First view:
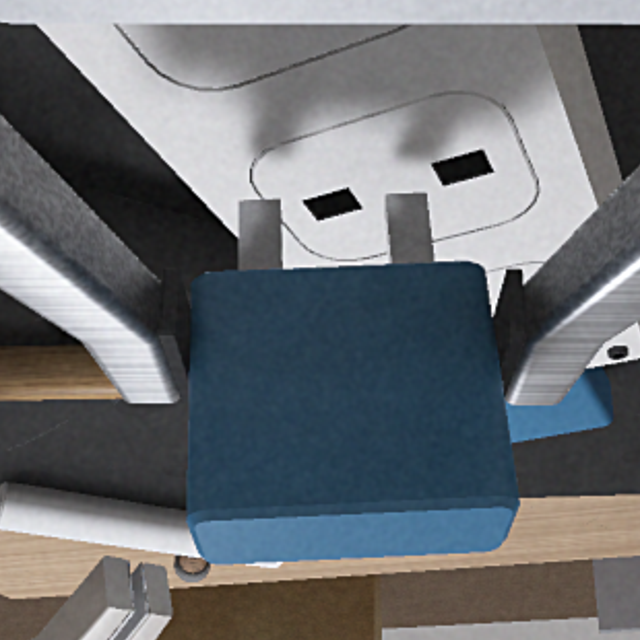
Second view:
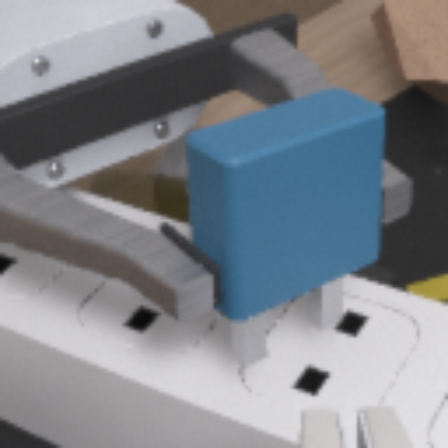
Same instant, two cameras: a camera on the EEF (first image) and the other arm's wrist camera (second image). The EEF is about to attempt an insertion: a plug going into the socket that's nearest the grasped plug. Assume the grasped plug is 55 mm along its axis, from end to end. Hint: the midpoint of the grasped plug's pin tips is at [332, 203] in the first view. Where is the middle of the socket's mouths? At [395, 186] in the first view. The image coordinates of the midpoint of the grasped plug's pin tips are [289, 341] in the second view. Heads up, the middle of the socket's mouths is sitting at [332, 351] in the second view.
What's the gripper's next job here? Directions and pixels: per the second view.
Tilt the plug's tail end 6° closer to the camera, pivoting on its tip. Roll it 24° counterclockwise, as seen from its tail end. Move the plug 10 mm right and 4 mm farther from the camera. Then push it straight in.
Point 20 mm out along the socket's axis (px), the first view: [398, 296]
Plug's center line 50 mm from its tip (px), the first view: [351, 501]
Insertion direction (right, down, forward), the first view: [0.01, -0.93, 0.37]
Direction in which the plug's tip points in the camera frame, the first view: [-0.05, -0.89, 0.45]
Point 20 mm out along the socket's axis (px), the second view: [335, 285]
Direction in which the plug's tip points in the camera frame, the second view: [0.01, 0.87, 0.50]
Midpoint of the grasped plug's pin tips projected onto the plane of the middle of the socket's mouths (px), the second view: [288, 360]
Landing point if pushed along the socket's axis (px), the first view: [332, 171]
